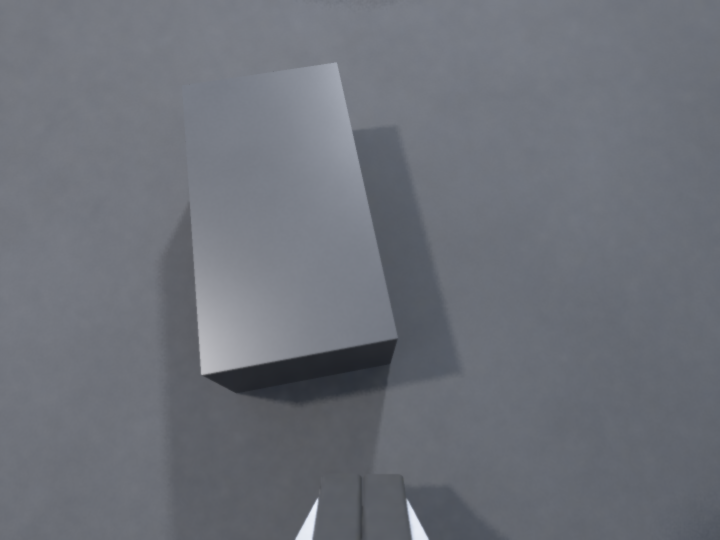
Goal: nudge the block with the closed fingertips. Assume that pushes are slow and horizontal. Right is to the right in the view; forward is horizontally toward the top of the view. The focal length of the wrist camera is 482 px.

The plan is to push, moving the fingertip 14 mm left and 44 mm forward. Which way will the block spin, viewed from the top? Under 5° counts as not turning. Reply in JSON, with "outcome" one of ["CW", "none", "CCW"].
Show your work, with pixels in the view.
The push goes from (362, 490) to (312, 316).
In the view, it goes mostly up.
The center of mass is at (287, 225). Projected to the push's height, it's at (284, 218).
The push's line passes through the center of mass.
Pushing up, through the center of mass, slides it with almost no turn.
Answer: {"outcome": "none"}

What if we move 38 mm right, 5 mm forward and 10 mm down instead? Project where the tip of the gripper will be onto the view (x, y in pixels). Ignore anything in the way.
(505, 468)

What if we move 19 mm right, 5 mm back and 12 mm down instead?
(436, 510)
